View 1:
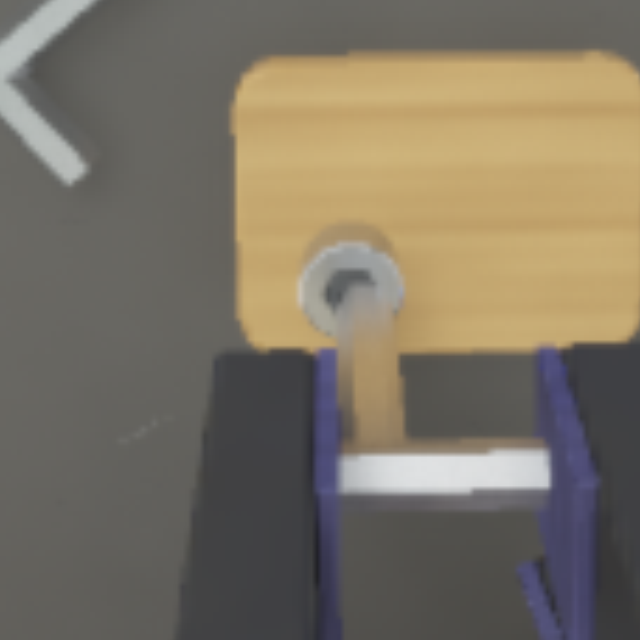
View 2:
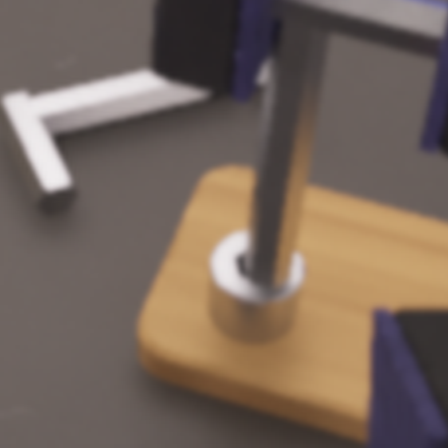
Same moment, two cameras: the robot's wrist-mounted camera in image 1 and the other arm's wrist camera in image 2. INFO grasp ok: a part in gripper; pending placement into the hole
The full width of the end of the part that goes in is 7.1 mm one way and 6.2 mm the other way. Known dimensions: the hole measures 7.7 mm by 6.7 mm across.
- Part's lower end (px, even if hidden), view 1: (364,306)
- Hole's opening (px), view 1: (351,293)
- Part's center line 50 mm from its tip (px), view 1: (374,477)
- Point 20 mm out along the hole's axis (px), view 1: (353,352)
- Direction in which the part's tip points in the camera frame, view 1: [-0.05, -0.25, 0.97]
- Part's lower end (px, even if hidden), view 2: (266,273)
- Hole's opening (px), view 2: (257,264)
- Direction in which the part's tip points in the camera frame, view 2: [-0.05, 0.73, 0.68]
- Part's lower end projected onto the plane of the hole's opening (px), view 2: (266,275)
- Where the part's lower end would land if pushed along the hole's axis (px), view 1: (364,304)
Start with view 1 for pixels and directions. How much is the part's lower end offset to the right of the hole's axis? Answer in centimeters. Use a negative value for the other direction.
+0.16
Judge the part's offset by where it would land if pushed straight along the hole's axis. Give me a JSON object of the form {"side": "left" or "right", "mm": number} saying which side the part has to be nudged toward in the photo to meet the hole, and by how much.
{"side": "left", "mm": 1.6}
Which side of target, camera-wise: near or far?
Far.
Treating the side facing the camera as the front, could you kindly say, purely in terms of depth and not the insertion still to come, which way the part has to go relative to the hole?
Toward the front
